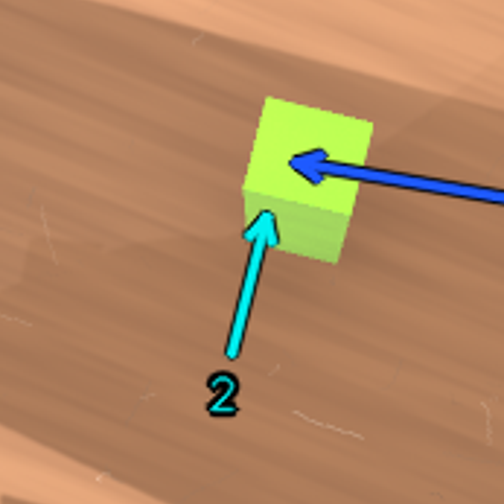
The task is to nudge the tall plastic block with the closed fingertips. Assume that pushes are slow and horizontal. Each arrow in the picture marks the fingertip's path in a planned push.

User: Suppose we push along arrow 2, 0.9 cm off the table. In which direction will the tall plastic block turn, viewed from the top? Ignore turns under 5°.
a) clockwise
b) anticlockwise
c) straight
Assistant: a
